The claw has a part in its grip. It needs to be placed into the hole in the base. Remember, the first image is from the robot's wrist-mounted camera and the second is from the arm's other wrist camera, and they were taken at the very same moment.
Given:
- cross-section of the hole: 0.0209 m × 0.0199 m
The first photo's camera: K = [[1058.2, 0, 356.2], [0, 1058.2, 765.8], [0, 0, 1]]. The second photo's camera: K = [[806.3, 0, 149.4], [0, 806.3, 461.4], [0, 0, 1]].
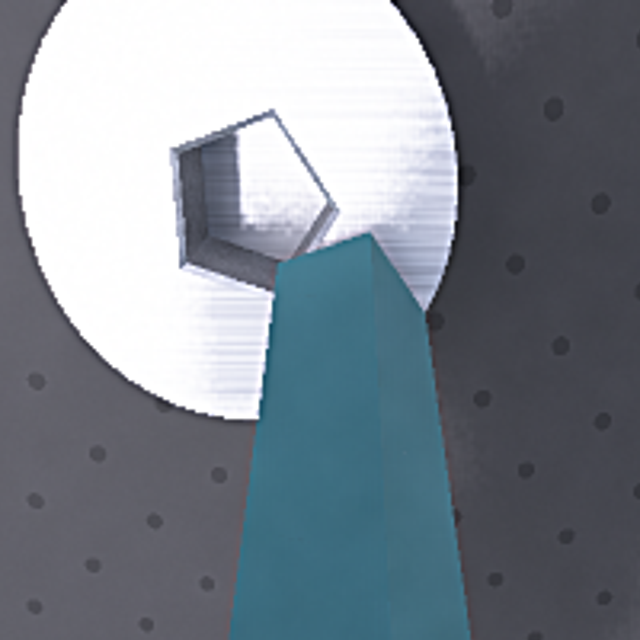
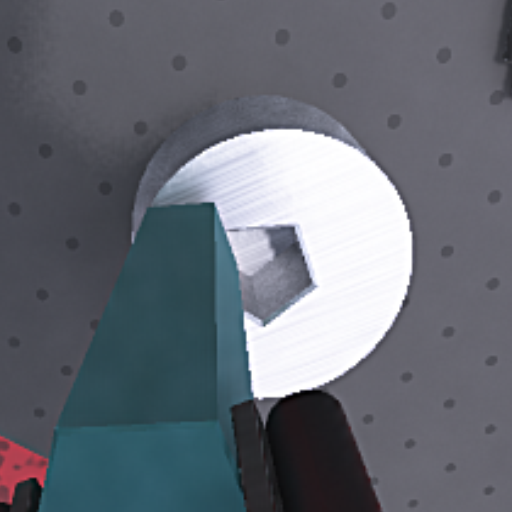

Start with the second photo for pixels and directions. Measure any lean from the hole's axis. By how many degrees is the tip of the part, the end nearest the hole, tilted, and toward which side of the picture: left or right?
2° to the right

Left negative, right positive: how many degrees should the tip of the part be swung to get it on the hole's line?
-2°

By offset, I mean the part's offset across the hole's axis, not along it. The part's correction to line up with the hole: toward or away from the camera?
Away

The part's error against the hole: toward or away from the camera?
Toward

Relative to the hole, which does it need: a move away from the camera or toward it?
away

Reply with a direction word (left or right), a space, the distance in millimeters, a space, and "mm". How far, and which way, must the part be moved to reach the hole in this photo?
right 14.2 mm

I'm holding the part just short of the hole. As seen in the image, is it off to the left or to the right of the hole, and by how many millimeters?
To the left, 14.2 mm

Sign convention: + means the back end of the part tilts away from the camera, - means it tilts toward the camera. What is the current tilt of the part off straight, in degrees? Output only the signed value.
-9

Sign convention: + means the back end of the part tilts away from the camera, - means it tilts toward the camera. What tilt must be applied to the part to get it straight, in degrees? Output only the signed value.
+9

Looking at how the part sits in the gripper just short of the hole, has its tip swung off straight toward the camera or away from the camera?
Its tip has swung 9° away from the camera.
